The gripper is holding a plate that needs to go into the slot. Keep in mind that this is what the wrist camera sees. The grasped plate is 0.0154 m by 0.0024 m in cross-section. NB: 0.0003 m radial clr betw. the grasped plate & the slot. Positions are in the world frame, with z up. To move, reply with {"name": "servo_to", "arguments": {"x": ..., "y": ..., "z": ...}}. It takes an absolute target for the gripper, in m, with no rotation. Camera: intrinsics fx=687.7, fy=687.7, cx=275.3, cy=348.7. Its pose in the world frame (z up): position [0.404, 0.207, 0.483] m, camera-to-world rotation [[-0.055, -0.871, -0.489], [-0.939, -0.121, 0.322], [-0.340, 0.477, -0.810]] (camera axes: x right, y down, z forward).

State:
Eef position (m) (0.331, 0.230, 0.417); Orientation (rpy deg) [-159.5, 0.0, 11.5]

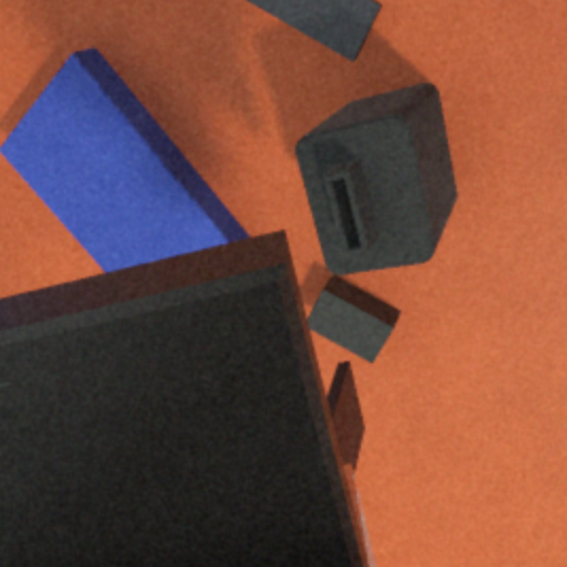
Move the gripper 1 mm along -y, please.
{"name": "servo_to", "arguments": {"x": 0.331, "y": 0.229, "z": 0.417}}
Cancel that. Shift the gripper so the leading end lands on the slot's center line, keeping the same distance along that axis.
{"name": "servo_to", "arguments": {"x": 0.356, "y": 0.240, "z": 0.417}}
